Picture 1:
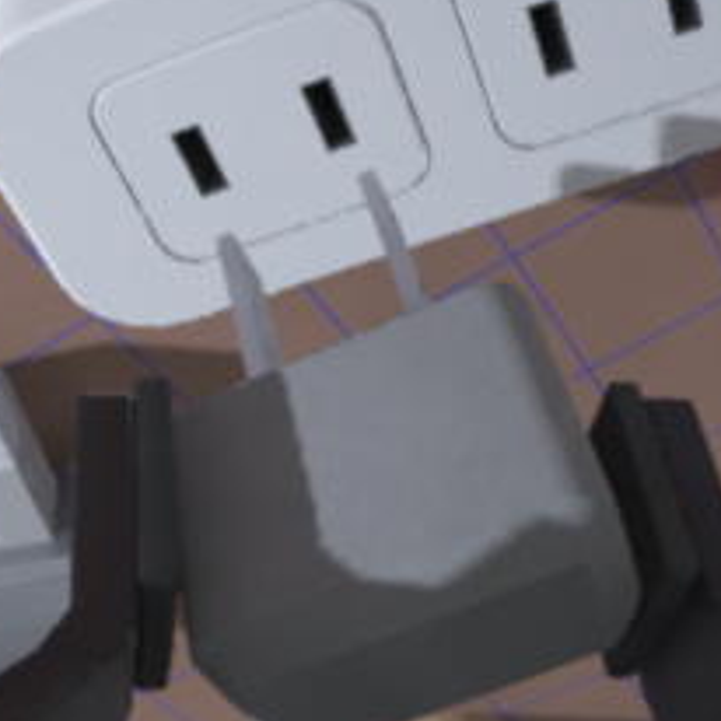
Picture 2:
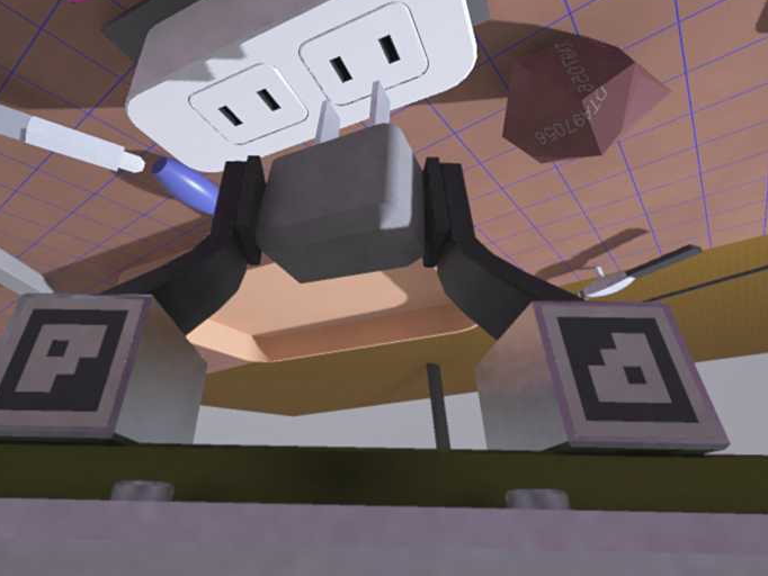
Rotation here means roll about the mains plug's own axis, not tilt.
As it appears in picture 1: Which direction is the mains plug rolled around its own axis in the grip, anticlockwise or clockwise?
Anticlockwise
